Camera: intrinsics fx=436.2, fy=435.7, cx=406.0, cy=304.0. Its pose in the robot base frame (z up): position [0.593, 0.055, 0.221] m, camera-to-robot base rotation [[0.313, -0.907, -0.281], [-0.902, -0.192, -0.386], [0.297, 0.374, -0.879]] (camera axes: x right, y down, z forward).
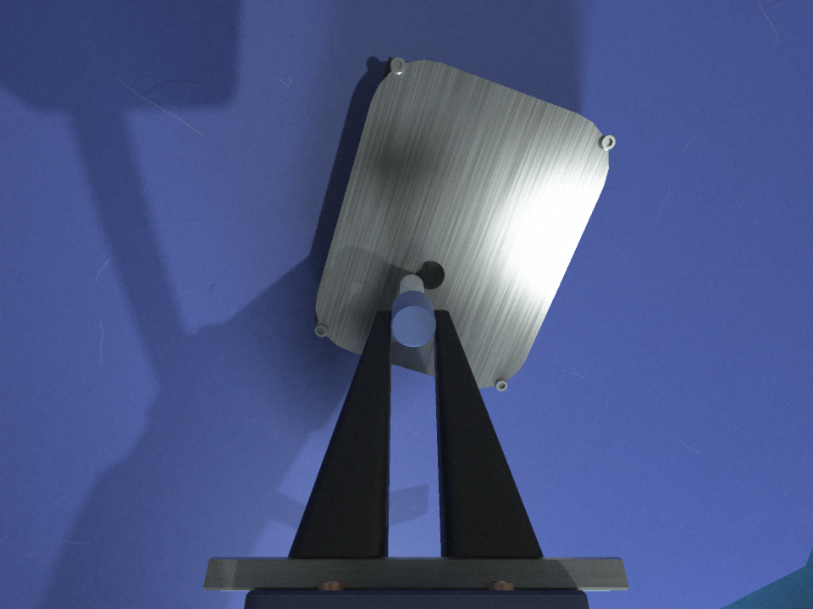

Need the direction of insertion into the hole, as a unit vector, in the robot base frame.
[0.00, -0.31, -0.95]
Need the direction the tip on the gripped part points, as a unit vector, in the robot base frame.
[0.00, -0.31, -0.95]
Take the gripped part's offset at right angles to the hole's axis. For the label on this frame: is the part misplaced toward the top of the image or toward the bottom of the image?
Bottom
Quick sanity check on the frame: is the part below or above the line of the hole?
Below
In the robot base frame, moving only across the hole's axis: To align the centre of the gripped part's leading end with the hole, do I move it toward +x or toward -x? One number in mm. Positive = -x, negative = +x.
-5.3
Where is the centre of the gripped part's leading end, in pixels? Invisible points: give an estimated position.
(411, 285)
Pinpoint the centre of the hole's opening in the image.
(430, 275)
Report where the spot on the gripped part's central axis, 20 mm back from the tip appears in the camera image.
(412, 300)
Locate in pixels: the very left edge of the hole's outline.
(415, 275)
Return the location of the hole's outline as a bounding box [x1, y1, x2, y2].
[415, 260, 444, 289]
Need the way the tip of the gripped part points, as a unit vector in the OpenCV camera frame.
[0.00, -0.30, 0.96]
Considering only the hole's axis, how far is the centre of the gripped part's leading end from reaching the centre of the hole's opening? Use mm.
Hard to tell when looking along the axis: probably 0 to 13 mm. A side view would help.
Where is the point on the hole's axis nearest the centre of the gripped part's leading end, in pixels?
(430, 277)
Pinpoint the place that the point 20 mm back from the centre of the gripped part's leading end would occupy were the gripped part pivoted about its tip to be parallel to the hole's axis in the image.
(412, 300)
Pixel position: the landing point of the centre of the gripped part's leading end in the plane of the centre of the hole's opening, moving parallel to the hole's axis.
(411, 283)
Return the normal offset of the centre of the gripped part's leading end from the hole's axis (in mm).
7.8
